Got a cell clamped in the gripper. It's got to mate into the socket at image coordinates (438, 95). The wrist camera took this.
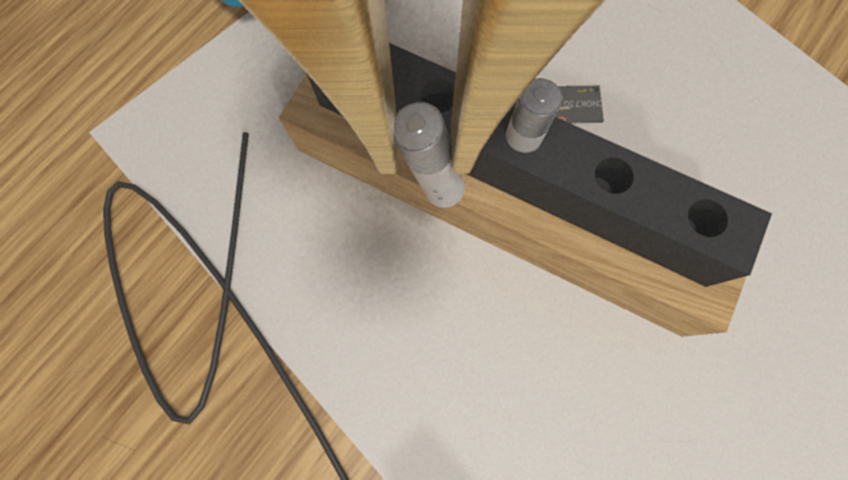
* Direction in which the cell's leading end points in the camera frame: [0.19, 0.23, 0.95]

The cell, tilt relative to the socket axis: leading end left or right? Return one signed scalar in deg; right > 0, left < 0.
11

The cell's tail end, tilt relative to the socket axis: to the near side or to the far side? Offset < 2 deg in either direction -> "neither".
neither
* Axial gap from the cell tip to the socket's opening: 9.5 mm

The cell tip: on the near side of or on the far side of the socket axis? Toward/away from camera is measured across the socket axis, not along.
Near side

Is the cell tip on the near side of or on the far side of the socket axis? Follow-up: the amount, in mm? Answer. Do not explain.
42.7 mm to the near side
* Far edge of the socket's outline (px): [440, 79]
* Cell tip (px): [445, 189]
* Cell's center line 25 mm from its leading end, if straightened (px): [448, 161]
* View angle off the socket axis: 30 deg
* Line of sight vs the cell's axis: 21 deg
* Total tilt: 11 deg
